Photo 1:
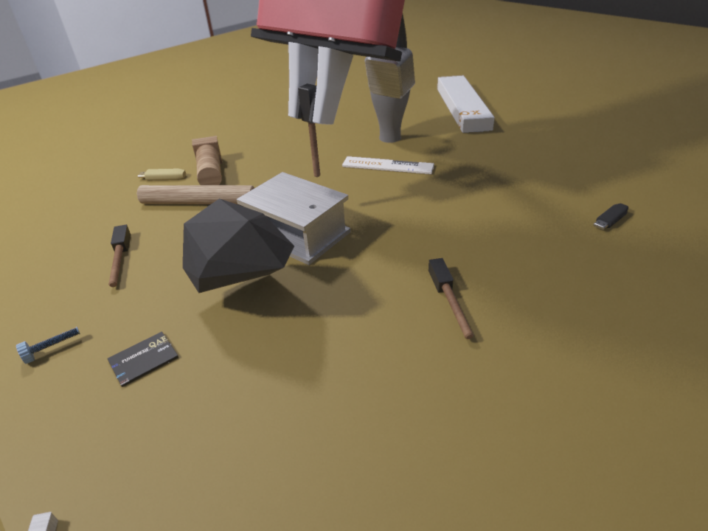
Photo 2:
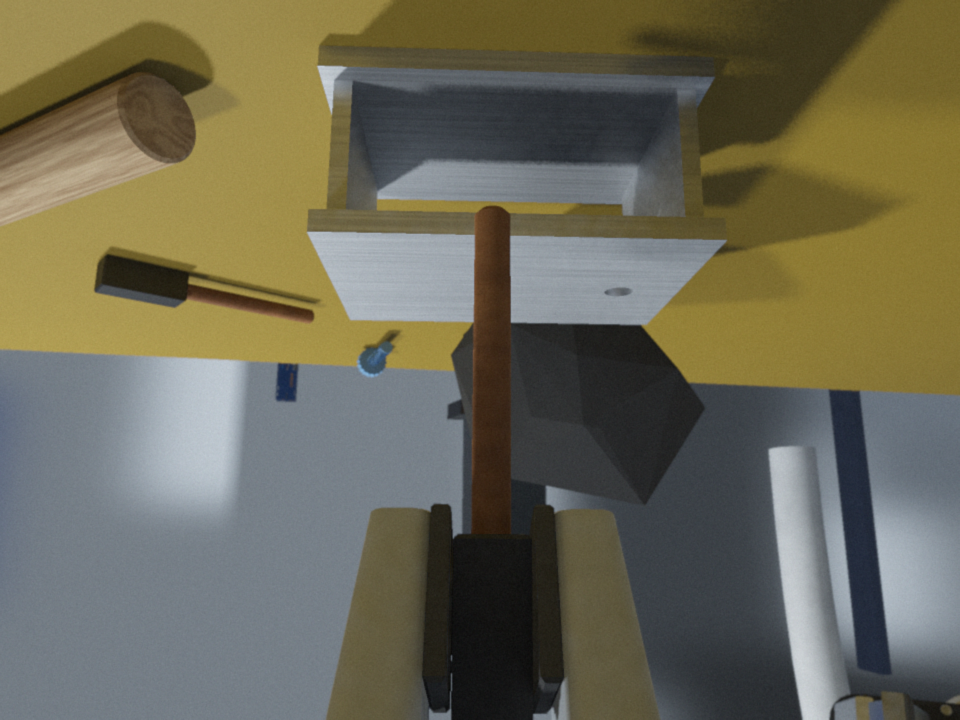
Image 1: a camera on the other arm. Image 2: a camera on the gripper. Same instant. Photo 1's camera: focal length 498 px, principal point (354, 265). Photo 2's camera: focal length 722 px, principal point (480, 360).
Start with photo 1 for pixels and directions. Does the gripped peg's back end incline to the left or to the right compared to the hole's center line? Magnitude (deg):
0°
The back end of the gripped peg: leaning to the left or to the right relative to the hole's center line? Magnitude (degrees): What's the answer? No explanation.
0°
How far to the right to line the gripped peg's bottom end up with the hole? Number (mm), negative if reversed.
-5.4
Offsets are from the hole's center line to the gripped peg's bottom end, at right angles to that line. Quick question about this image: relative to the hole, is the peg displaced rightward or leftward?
It's displaced rightward.
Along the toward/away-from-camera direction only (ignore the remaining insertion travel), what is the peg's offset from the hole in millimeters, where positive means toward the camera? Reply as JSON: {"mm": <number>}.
{"mm": -42.4}
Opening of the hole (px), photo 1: (312, 206)
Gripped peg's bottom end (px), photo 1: (317, 176)
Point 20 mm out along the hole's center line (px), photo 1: (309, 180)
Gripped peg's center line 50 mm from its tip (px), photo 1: (310, 110)
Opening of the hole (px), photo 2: (618, 291)
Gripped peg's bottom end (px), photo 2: (492, 210)
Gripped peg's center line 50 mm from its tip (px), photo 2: (490, 590)
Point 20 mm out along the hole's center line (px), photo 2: (622, 398)
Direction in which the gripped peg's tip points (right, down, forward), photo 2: [0.01, -0.97, 0.22]
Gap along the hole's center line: 0.2 mm
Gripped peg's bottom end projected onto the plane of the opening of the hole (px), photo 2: (492, 209)
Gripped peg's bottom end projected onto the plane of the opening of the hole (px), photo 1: (317, 176)
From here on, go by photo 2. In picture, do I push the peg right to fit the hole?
Yes
